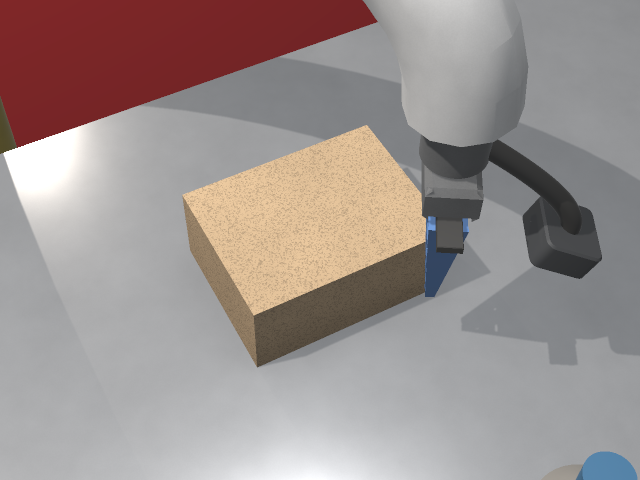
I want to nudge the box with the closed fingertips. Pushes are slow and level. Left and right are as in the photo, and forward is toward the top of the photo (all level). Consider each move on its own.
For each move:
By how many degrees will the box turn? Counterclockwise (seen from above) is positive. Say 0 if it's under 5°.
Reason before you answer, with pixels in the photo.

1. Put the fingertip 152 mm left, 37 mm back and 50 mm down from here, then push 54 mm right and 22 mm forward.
Center of mass: [314, 241]
Path: [220, 369] to [293, 344]
Looking along the push, its line passes 67 mm right of the center of mass.
Pushing on the right turns it counterclockwise.
Answer: 17

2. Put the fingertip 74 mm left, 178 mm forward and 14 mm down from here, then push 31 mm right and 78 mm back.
Center of mass: [314, 241]
Path: [326, 127] to [364, 198]
Looking along the push, its line passes 51 mm left of the center of mass.
Pushing on the left turns it clockwise.
Answer: -25

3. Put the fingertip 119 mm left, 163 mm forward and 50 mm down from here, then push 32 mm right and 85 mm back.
Center of mass: [314, 241]
Path: [272, 168] to [308, 246]
Looking along the push, its line passes 1 mm left of the center of mass.
That leaves almost no lever to turn it.
Answer: 0

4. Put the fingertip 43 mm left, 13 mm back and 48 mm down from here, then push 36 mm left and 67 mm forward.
Center of mass: [314, 241]
Path: [366, 340] to [318, 268]
Looking along the push, its line passes 1 mm left of the center of mass.
That leaves almost no lever to turn it.
Answer: 0
